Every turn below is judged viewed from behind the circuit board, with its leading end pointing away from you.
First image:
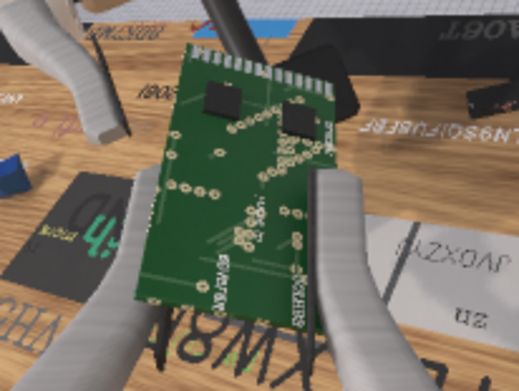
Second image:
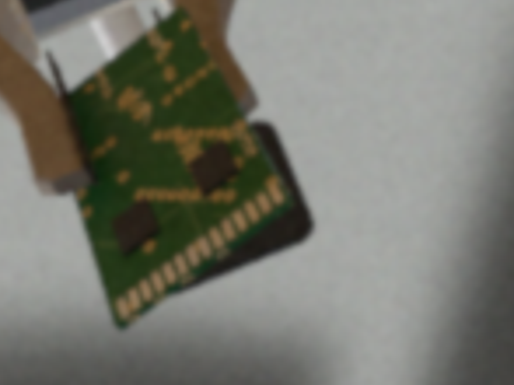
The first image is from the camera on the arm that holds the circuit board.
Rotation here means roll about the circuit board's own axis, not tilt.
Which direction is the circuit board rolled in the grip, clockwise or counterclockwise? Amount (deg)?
17.6° clockwise
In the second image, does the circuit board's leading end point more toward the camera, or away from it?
toward
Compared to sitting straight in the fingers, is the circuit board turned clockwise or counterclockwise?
clockwise
